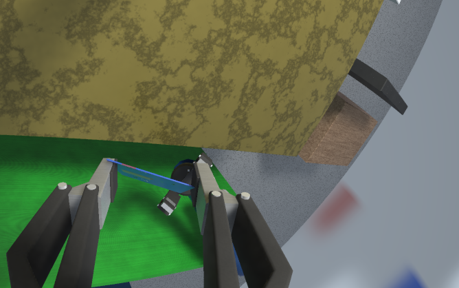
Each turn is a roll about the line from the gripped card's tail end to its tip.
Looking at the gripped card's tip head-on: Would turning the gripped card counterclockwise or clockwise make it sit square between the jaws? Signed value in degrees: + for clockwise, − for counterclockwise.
14.5
